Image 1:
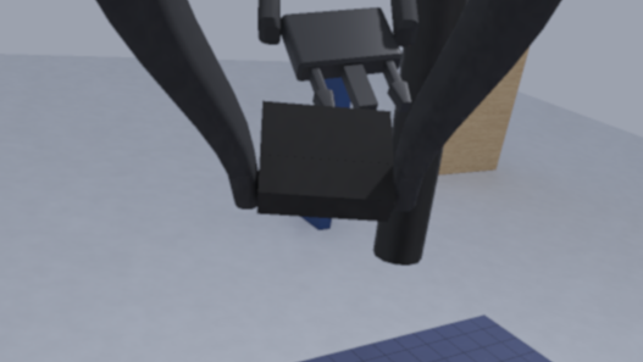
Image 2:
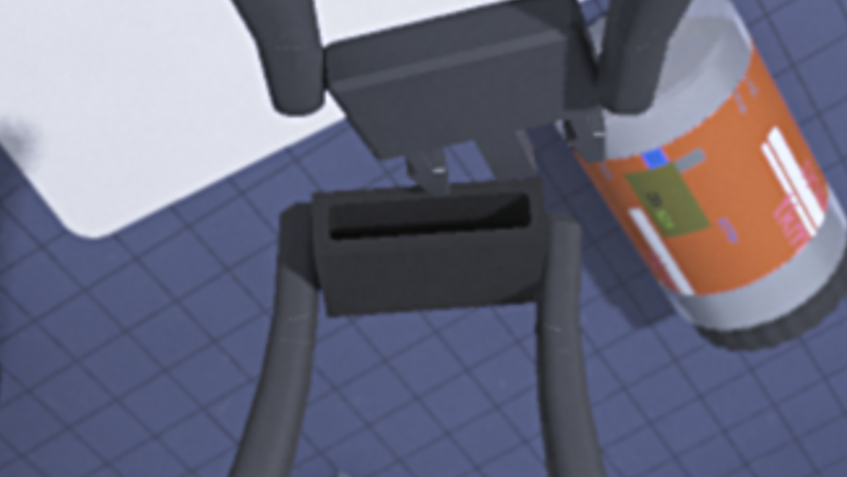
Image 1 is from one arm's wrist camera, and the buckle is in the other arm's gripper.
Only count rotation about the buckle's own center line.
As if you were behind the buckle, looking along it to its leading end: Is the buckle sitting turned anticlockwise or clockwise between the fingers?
anticlockwise
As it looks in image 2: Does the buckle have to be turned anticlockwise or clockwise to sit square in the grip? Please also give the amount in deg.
clockwise, 6 degrees
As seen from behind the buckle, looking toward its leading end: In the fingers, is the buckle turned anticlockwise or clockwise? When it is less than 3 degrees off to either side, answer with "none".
anticlockwise
